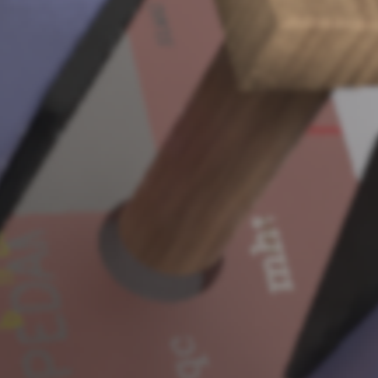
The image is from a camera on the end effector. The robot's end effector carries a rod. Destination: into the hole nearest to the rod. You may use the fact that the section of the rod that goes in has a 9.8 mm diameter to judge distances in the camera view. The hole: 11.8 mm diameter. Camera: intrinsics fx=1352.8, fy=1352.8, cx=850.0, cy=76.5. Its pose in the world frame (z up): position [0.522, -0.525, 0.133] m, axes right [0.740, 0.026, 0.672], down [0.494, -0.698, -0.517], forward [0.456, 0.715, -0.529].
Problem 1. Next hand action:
Swing the rod's back end 5.0° to the right, pivoting on its bottom. Then guide it straight in.
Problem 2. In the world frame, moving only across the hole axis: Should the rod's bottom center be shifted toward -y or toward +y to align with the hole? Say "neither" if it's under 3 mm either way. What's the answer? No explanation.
neither
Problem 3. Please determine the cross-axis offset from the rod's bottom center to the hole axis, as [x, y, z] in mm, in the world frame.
[0.1, -0.7, 0.0]
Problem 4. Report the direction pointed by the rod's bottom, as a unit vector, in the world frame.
[0.09, 0.00, -1.00]
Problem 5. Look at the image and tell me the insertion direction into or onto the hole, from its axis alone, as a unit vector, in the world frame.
[0.00, 0.00, -1.00]
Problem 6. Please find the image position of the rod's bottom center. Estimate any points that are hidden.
(171, 233)
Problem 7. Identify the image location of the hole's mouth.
(162, 247)
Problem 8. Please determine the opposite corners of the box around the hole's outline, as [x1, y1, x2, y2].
[97, 193, 223, 302]
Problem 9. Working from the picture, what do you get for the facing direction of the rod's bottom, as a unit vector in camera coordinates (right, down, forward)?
[-0.60, 0.56, 0.57]
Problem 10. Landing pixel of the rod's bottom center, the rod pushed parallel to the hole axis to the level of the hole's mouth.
(165, 241)
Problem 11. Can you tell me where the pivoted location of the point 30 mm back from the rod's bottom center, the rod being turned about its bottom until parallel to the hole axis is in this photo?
(314, 73)
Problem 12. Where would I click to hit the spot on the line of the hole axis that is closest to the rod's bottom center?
(169, 239)
